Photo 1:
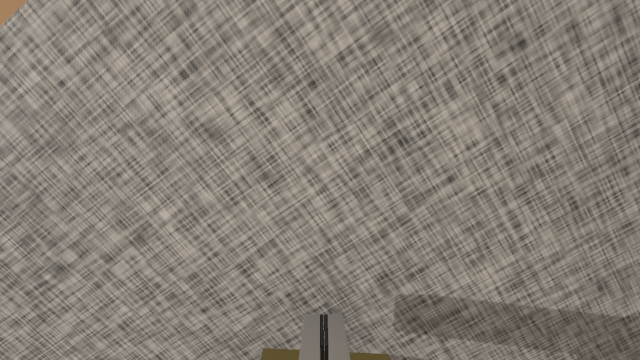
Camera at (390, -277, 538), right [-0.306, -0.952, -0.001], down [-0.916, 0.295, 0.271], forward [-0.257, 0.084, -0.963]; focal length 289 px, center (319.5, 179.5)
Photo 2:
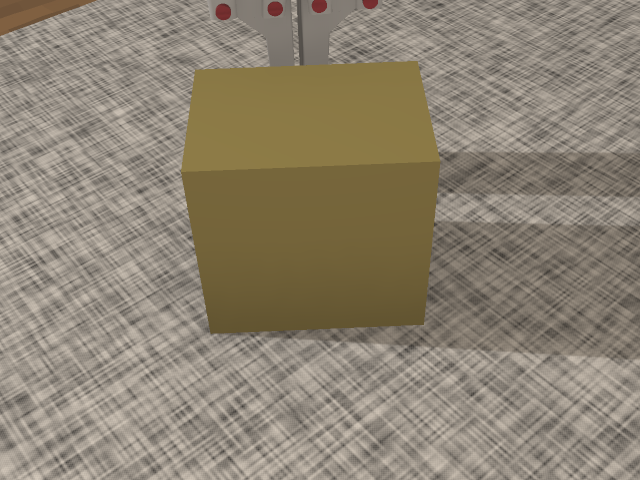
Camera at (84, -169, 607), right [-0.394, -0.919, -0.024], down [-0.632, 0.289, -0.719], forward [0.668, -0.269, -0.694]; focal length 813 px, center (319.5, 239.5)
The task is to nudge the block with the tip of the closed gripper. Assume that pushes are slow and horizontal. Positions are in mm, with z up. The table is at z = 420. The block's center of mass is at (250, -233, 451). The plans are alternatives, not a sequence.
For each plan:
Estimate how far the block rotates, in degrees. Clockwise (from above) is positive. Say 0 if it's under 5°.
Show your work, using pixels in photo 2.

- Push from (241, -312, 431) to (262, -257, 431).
Center of mass: (312, 199)
Path: (548, 196) to (367, 203)
Looking along the push, its line passes 20 mm right of the center of mass.
Pushing on the right turns it counterclockwise.
Answer: -24

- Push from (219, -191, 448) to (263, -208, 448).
Center of mass: (312, 199)
Path: (205, 328) to (215, 206)
Looking along the push, its line passes 29 mm left of the center of mass.
Pushing on the left turns it clockwise.
Answer: 44
